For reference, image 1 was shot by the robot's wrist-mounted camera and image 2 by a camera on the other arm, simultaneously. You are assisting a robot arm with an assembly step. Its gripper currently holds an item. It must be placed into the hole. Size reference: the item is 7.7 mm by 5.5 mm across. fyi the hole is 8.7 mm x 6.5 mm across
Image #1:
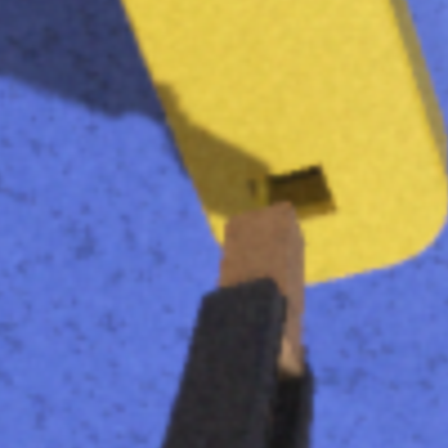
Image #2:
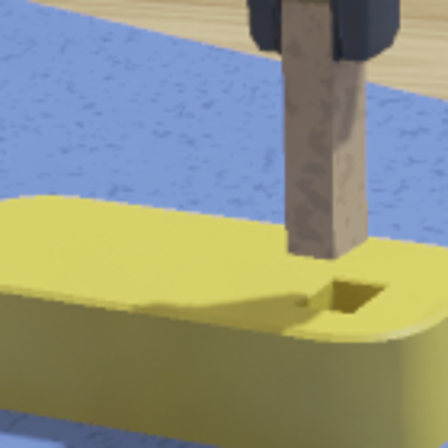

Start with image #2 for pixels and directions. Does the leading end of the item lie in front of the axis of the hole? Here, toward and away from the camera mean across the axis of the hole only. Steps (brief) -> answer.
Image #2: tip at (327, 247), hole at (341, 294)
Image #1: tip at (265, 229), hole at (292, 198)
Let g be the gap along the axis, d the offset away from image #2's camera, and s the offset to the right in image #2
s ≈ -1.3 mm
In image #2 it looks 4.9 mm out along the axis: 0.93 g + 0.36 d = 4.9
In image #1 it looks 4.0 mm out along the axis: 0.49 g - 0.7 d + 0.51 s = 4.0
Solving: g = 6.2 mm, d = -2.3 mm
So: yes
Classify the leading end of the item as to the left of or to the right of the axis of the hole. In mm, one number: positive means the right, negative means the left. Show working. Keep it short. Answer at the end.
Tip at (327, 247), hole at (341, 294)
Gap along the axis ≈ 6.2 mm
Pushed straight in, it lands at (329, 303)
Its miss has a component of 12.5 px to the left
Scale that way ≈ 9.55 px/mm
Offset = 12.5 / 9.55 = 1.3 mm
So: -1.3
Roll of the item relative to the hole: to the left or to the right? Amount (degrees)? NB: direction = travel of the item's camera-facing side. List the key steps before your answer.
Across its tip, its midline runs from (303, 243) to (350, 250)
Matched to the hole, that would run from (303, 243) to (350, 250)
So it's rolled about 0°
So: 0 deg
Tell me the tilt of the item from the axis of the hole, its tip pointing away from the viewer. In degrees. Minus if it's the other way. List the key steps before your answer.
If it were straight, the item would be seen about 70° from end-on
It's seen about 72° from end-on
Its rear end leans 72 - 70 = 2° away from the viewer, so its tip points toward the viewer
So: -2
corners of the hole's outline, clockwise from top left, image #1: (248, 183), (319, 165), (336, 212), (266, 229)
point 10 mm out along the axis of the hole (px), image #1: (285, 242)
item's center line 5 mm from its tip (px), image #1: (264, 252)
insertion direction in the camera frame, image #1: [-0.05, -0.41, 0.91]
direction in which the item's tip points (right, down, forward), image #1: [-0.10, -0.40, 0.91]
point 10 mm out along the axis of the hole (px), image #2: (337, 204)
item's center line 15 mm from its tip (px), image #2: (325, 106)
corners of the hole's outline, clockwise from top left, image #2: (295, 304), (333, 277), (387, 284), (350, 312)
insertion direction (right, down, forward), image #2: [0.03, 0.91, 0.40]
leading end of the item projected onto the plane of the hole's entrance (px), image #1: (270, 202)
